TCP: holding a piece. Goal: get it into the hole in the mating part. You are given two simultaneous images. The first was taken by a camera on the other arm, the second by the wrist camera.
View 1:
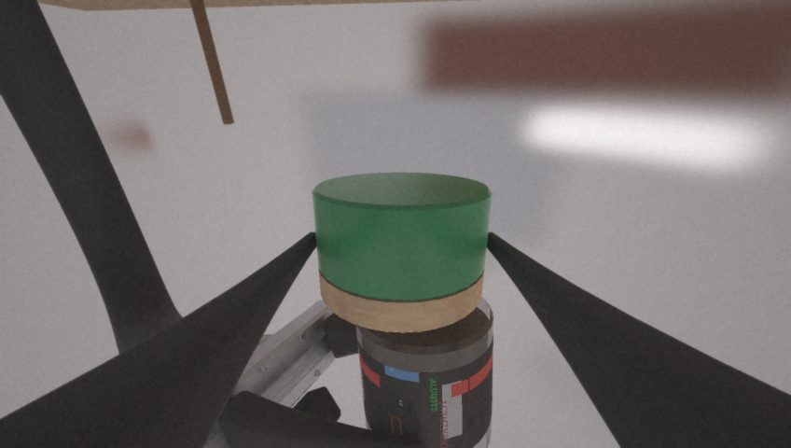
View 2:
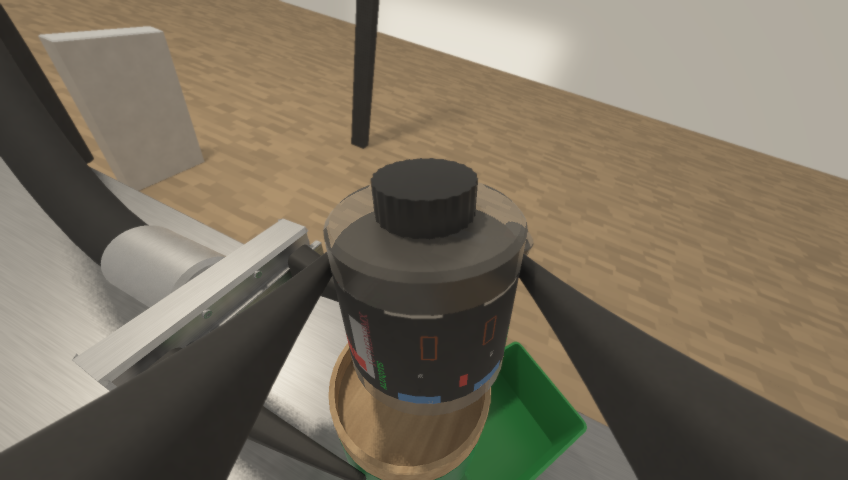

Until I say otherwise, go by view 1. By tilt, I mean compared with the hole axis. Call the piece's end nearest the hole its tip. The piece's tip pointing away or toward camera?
away
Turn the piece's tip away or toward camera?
toward
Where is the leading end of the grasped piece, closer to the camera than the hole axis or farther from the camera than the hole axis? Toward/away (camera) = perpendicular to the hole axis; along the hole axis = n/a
farther
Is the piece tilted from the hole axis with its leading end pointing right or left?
left
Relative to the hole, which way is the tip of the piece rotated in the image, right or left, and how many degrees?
Left, 4 degrees
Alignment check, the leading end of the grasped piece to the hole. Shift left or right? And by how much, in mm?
10 mm left
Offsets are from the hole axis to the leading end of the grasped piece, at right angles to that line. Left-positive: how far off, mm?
-10 mm
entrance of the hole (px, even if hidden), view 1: (400, 280)
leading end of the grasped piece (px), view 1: (422, 305)
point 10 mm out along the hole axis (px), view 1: (400, 300)
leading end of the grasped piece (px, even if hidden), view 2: (427, 342)
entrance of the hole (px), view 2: (410, 377)
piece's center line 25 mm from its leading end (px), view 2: (426, 300)
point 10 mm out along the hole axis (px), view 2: (410, 365)
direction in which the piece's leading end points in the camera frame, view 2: [0.02, 0.84, 0.55]
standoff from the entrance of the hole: 15 mm
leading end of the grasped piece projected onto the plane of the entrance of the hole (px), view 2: (426, 360)
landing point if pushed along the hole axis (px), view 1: (423, 278)
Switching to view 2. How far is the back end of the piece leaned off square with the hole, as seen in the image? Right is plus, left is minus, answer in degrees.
-2°
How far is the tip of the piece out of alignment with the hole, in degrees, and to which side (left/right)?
2 degrees, right
